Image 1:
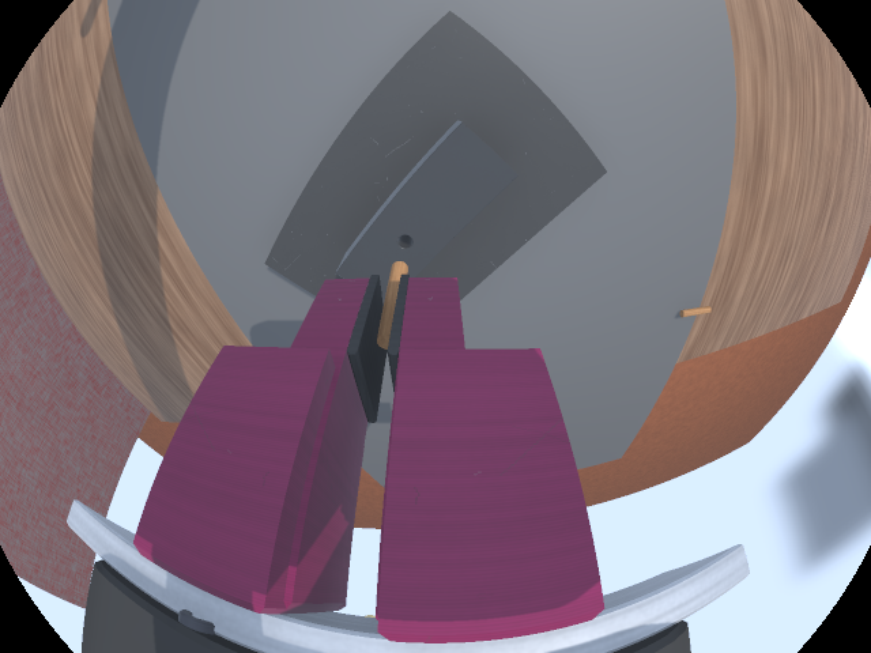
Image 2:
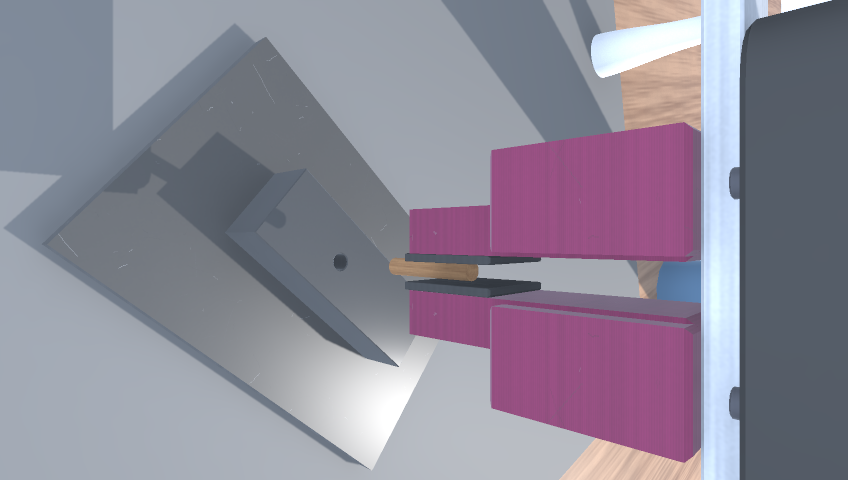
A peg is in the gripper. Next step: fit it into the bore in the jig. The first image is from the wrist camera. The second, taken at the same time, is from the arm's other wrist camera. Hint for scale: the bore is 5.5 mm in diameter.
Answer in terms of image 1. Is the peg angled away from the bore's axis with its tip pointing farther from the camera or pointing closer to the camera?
Closer
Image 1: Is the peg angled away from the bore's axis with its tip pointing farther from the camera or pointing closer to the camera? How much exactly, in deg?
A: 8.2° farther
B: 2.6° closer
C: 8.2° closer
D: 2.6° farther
B
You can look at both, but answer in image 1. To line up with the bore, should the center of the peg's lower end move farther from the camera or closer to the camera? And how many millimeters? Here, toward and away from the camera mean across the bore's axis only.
2.5 mm farther
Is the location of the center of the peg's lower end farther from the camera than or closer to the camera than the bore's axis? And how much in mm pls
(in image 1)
2.5 mm closer
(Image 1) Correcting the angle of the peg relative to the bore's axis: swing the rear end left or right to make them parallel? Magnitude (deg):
0.6° left
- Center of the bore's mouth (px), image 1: (405, 242)
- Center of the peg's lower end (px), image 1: (399, 268)
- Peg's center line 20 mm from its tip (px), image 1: (392, 312)
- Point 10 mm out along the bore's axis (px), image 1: (402, 254)
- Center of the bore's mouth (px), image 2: (340, 261)
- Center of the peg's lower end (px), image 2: (395, 266)
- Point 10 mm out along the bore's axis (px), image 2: (359, 263)
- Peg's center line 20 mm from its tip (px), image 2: (443, 269)
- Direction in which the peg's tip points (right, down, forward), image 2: [-0.68, 0.00, 0.74]
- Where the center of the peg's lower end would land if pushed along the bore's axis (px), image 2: (346, 263)
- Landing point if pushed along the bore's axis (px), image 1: (406, 236)
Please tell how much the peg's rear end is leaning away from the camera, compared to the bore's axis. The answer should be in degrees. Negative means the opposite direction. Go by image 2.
-2.7
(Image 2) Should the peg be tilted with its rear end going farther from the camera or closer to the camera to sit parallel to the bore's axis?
Farther
